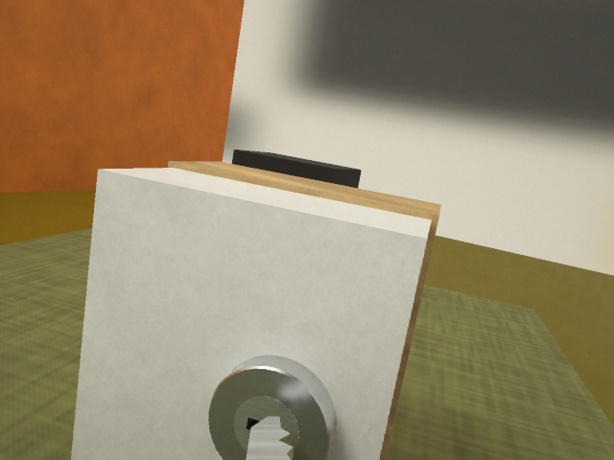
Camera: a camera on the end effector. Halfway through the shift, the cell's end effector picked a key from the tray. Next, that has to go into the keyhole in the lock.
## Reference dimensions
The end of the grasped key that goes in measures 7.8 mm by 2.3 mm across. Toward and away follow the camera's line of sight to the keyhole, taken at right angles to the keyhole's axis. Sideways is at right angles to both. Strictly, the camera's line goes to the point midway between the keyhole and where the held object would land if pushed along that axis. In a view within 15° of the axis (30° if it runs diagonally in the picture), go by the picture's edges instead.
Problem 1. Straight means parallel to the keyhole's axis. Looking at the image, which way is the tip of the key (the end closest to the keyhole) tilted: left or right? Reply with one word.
left

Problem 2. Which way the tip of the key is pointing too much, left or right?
It points too much to the left.

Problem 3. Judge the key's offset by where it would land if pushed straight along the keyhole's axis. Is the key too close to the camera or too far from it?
Too close

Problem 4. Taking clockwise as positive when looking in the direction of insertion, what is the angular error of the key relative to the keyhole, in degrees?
-9°
